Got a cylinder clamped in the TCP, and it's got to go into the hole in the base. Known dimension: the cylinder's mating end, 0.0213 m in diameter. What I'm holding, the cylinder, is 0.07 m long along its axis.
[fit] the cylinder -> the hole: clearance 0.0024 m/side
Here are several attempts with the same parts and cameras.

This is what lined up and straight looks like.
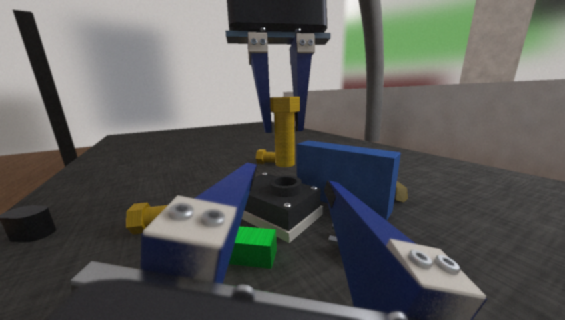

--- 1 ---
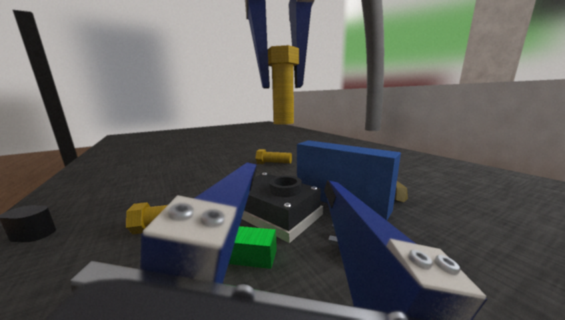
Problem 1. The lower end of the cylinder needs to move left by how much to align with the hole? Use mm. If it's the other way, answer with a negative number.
-0.7
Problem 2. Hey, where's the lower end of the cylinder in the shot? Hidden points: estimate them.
(283, 123)
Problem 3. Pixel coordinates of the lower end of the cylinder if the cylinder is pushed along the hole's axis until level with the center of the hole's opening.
(284, 180)
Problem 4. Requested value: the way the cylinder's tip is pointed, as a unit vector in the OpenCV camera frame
[0.02, 0.96, 0.26]
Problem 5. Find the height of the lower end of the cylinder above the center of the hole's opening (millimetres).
64.2 mm

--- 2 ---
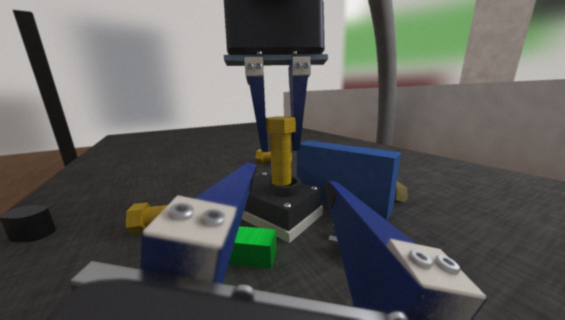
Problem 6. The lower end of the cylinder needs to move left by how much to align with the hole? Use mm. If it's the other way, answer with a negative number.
-4.4
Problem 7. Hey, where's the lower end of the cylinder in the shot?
(281, 181)
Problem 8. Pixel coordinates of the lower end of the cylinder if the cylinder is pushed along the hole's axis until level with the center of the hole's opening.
(281, 182)
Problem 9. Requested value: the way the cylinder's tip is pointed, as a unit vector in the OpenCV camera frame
[0.02, 0.96, 0.29]
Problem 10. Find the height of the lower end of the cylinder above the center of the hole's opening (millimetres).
0.1 mm
